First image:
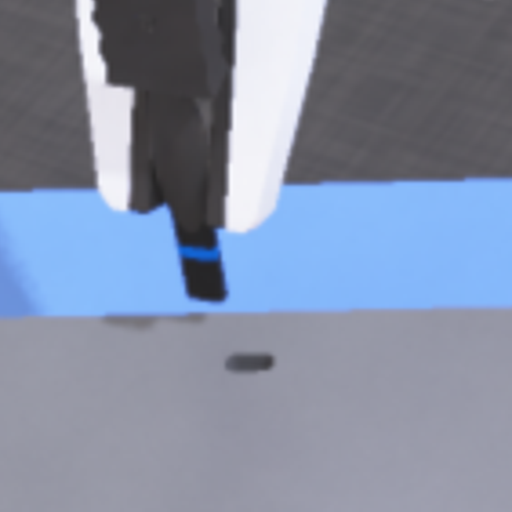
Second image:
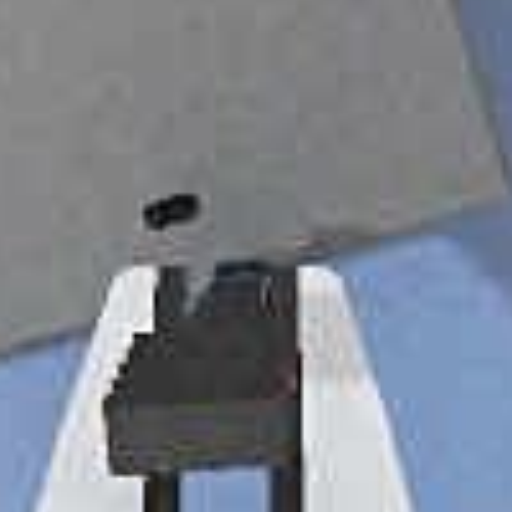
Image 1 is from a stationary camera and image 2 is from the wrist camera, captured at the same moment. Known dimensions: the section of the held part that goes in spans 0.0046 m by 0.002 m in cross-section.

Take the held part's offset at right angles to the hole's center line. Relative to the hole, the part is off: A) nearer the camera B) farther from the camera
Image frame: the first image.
B
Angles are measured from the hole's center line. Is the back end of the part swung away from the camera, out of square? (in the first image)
No
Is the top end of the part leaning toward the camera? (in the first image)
Yes
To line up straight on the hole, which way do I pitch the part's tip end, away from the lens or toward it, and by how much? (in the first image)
Toward the lens, 2°
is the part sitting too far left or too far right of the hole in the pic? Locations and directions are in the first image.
too far left
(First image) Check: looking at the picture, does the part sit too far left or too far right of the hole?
Too far left
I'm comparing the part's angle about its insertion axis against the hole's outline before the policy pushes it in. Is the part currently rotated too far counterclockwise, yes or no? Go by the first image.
No.
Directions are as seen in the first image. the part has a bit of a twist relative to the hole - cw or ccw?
cw
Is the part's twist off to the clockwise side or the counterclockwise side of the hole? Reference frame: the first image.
clockwise
